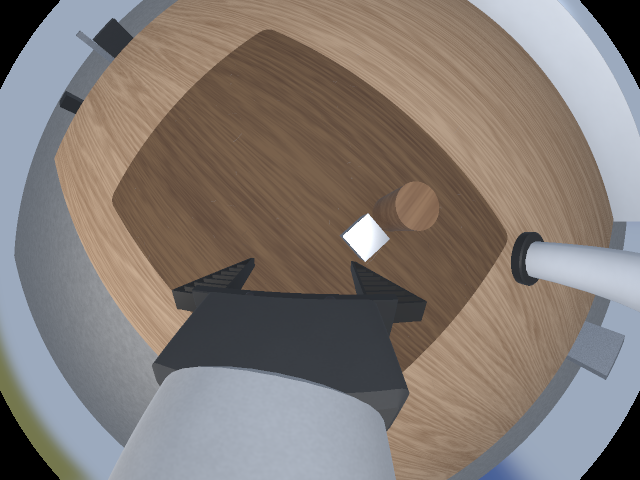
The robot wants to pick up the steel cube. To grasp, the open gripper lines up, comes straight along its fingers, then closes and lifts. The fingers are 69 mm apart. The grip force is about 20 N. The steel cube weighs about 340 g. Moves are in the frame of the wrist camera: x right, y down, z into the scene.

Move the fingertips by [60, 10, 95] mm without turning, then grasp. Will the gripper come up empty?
Yes

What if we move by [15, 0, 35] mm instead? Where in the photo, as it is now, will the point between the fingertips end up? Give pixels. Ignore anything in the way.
[322, 259]

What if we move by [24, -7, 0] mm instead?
[336, 254]
